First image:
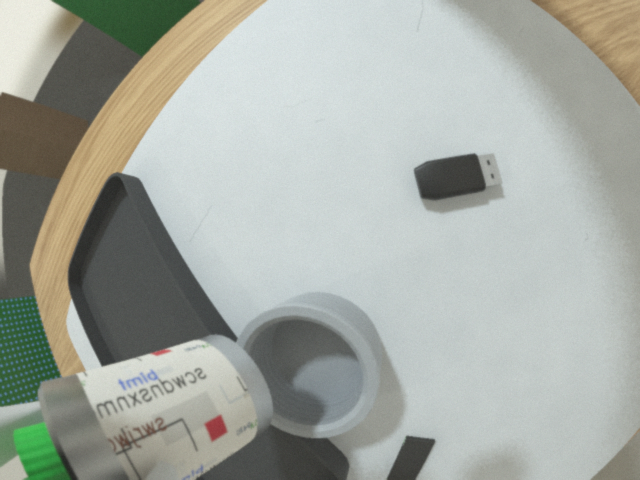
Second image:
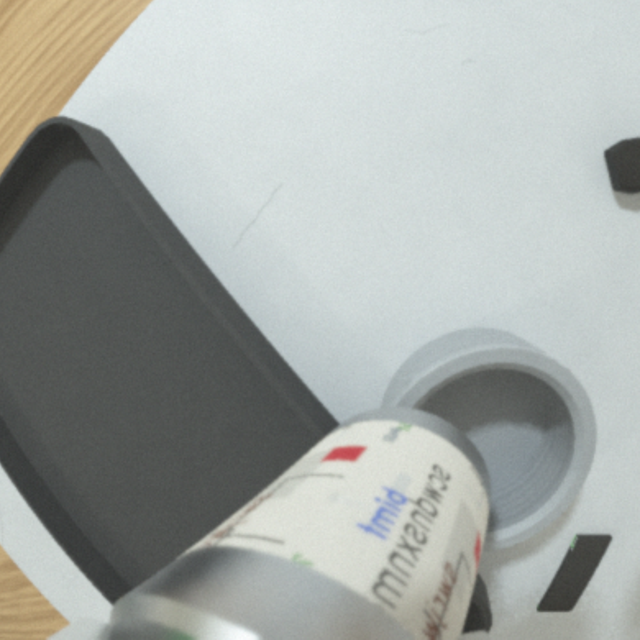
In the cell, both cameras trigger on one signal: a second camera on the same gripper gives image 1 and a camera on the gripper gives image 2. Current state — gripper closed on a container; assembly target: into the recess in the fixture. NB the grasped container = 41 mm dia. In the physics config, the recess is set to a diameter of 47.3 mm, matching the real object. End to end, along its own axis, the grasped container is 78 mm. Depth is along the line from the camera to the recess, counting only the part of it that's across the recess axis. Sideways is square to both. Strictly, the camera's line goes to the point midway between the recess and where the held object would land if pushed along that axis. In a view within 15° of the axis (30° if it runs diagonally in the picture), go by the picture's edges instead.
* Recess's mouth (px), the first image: (300, 379)
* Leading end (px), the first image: (234, 384)
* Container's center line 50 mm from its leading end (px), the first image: (113, 439)
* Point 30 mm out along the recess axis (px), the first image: (266, 423)
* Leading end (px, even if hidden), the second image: (401, 487)
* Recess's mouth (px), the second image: (490, 461)
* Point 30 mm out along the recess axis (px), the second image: (518, 527)
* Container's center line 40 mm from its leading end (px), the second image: (327, 604)
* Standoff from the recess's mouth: 10.9 mm
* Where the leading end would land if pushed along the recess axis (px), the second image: (401, 466)
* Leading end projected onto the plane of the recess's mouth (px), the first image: (247, 373)
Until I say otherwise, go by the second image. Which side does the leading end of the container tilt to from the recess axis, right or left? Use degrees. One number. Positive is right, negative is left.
15.2
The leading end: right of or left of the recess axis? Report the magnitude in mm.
Left, 22.0 mm
